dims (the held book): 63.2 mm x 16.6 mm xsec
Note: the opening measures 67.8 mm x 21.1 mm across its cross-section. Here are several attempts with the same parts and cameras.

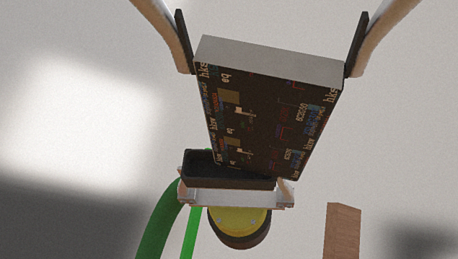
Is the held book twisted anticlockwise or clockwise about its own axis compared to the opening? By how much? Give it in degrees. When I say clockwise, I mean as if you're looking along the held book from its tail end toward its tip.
Clockwise, 10°
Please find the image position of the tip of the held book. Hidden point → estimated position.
[258, 163]
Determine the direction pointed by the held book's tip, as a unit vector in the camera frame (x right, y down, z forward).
[-0.03, 0.48, 0.88]

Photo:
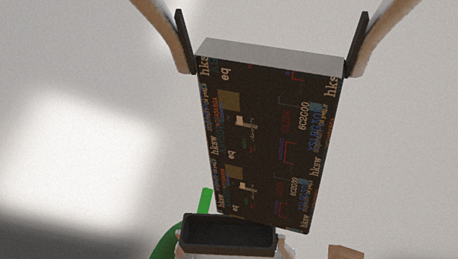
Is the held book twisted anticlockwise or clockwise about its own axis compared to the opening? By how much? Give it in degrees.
Clockwise, 12°
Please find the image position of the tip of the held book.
[264, 213]
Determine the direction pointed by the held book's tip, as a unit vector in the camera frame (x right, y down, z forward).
[0.00, 0.74, 0.68]

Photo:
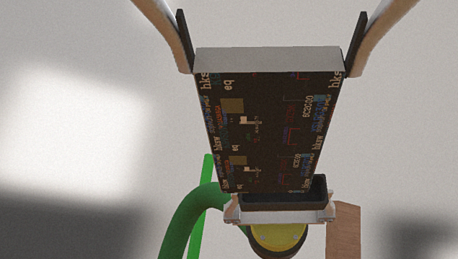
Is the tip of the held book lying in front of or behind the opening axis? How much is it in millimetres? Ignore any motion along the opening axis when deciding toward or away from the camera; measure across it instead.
In front, 5.5 mm
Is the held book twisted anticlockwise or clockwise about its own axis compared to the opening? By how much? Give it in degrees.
0°
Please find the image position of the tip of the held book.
[264, 182]
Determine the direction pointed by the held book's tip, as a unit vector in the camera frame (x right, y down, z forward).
[0.01, 0.59, 0.81]

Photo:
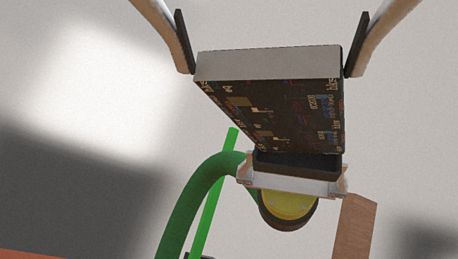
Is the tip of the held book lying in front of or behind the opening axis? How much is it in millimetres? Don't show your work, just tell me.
Behind, 3.3 mm
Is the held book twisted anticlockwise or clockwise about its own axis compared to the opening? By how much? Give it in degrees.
Anticlockwise, 2°
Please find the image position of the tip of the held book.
[302, 142]
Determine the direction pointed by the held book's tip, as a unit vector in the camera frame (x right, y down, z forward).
[0.25, 0.36, 0.90]

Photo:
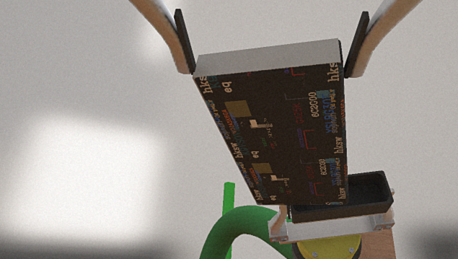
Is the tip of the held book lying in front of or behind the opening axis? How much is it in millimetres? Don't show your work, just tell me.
In front, 8.9 mm
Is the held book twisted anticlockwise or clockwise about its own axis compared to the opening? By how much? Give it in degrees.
Clockwise, 9°
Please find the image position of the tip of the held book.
[301, 194]
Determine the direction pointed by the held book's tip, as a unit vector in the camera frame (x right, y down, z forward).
[0.23, 0.64, 0.73]

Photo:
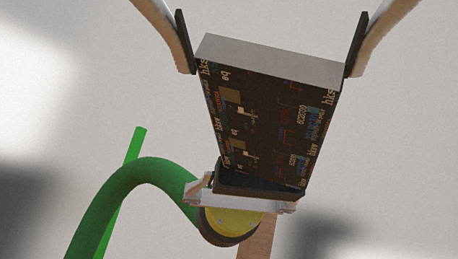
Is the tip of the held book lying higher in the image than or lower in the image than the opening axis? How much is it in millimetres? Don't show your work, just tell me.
Higher, 1.3 mm
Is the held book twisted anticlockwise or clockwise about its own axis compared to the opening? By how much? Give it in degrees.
Clockwise, 15°
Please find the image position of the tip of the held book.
[266, 169]
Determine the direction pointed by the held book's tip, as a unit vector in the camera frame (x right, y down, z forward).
[0.02, 0.52, 0.86]

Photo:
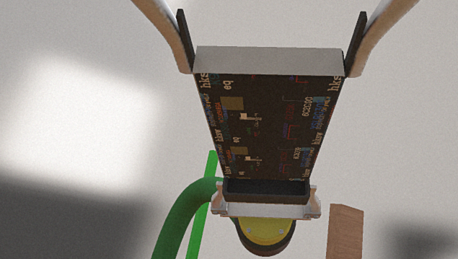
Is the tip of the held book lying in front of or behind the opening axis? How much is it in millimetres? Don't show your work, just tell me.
0.0 mm
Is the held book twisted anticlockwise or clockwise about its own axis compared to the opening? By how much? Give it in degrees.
0°
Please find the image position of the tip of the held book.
[266, 169]
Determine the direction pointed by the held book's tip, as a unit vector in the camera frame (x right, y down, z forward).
[0.02, 0.52, 0.86]

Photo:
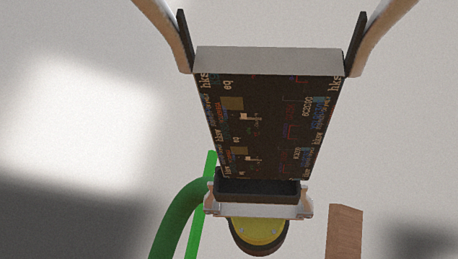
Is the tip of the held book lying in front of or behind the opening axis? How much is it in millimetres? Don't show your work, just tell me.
Behind, 0.2 mm
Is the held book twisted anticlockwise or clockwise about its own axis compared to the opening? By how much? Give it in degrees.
0°
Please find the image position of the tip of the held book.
[266, 169]
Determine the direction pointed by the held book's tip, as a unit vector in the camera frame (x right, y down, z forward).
[0.02, 0.52, 0.86]
